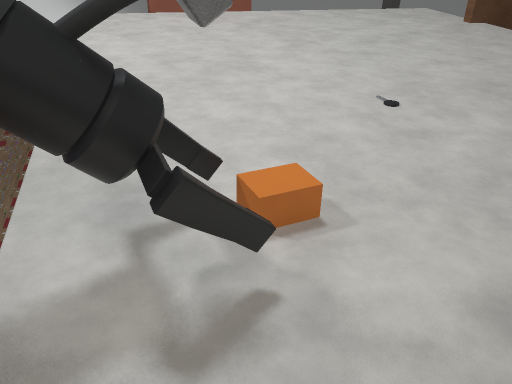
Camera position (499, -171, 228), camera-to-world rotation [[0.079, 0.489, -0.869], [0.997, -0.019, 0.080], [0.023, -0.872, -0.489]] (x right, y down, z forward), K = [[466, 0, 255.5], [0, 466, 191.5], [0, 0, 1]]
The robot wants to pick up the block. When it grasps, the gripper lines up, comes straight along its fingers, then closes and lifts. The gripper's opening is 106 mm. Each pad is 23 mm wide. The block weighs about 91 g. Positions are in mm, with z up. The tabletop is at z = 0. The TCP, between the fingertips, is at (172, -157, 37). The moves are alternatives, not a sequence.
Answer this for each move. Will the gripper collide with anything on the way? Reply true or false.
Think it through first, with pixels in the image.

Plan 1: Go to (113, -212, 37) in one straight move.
Path of the gripper's tip: (235, 199) to (172, 167)
Height above the table: 37 mm to 37 mm
Nothing is in the way.
Answer: false

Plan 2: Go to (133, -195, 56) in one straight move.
Path of the gripper's tip: (235, 199) to (189, 158)
Height above the table: 37 mm to 56 mm
Nothing is in the way.
Answer: false
